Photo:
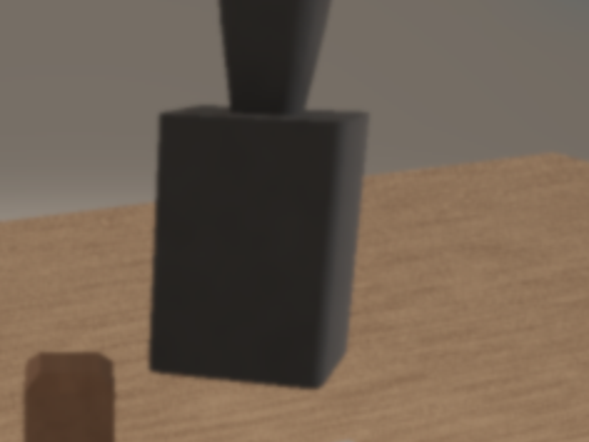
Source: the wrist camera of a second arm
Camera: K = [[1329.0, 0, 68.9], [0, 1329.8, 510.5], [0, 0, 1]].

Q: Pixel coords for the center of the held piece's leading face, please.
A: x=250, y=362
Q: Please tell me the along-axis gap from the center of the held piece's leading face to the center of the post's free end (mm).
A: 1.1
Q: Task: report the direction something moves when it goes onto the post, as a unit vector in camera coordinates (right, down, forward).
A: [0.00, 0.89, 0.45]
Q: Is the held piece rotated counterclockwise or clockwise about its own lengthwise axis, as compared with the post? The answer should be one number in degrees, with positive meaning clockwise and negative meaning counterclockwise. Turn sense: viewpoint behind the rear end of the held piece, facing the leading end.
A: 19
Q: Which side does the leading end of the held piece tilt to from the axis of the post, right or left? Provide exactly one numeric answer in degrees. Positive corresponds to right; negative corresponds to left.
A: -1
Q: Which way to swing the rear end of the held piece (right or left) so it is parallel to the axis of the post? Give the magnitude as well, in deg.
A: 1 degree left
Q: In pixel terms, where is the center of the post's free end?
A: x=69, y=361
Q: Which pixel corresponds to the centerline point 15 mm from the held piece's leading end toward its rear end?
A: x=263, y=180
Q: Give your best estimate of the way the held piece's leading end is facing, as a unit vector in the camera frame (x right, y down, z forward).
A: [-0.02, 0.94, 0.34]
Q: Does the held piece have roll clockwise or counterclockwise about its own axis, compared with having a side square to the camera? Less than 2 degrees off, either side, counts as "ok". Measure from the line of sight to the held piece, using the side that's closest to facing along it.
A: clockwise
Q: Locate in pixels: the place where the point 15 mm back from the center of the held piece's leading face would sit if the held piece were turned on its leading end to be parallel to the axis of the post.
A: x=261, y=183
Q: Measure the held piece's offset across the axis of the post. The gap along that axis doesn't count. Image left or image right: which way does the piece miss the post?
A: Image right
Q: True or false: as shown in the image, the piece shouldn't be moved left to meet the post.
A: False
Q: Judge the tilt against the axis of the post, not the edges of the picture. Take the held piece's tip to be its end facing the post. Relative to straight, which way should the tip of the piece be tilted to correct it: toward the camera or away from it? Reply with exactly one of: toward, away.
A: away
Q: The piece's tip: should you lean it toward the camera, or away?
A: away
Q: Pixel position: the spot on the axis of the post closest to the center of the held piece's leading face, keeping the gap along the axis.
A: x=69, y=350
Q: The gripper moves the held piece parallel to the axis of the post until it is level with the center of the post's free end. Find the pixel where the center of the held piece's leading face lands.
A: x=249, y=374
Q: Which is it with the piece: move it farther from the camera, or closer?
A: Move it farther from the camera, 2.0 mm.
